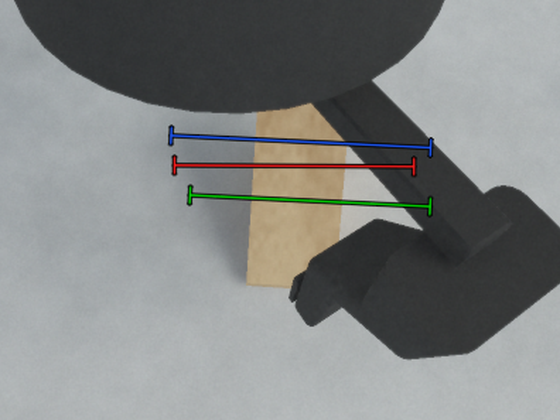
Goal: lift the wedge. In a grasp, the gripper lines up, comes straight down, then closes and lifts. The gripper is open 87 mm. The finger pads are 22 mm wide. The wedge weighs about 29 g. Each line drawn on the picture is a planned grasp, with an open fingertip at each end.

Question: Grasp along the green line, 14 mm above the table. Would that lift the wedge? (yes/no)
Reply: yes
